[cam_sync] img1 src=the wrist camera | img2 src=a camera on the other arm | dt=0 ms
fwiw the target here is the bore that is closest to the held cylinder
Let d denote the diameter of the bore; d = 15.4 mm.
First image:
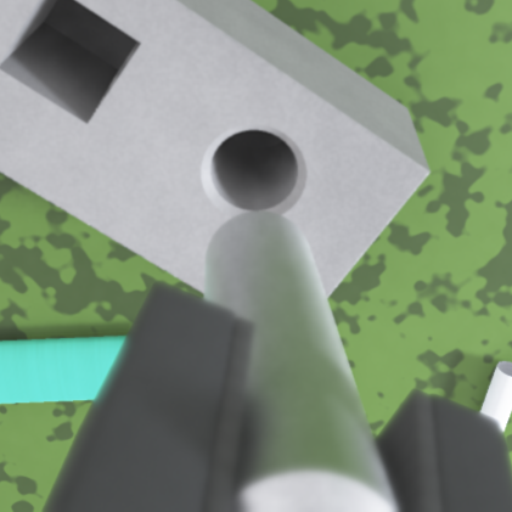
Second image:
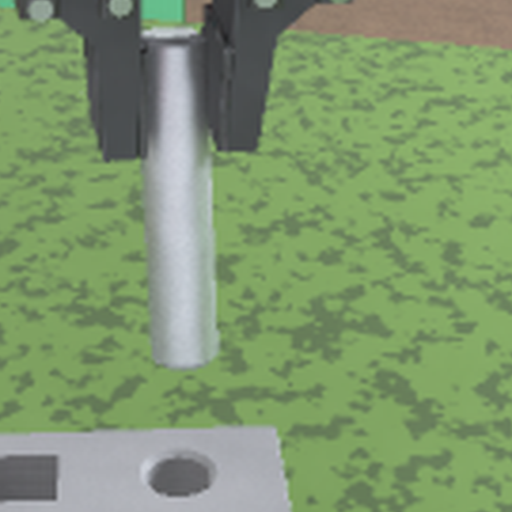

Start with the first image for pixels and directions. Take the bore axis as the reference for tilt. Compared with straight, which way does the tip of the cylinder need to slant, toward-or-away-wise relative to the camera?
Toward the camera
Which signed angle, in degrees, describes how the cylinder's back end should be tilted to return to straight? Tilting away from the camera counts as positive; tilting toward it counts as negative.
+10°
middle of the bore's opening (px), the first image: (254, 174)
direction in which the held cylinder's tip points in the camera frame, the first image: [-0.09, -0.20, 0.97]
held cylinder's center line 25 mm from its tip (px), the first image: (267, 322)
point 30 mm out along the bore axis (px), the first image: (247, 253)
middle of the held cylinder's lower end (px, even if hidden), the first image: (257, 258)
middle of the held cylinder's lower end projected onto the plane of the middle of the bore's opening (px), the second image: (184, 470)
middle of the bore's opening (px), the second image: (178, 472)
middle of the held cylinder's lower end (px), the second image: (185, 360)
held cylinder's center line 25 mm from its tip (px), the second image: (180, 255)
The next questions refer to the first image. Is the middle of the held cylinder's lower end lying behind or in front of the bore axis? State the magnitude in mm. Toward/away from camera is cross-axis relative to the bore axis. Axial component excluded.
0.1 mm behind
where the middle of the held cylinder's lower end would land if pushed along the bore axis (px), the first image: (263, 175)
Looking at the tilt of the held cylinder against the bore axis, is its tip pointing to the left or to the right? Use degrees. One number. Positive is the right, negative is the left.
-3
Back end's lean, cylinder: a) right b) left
a
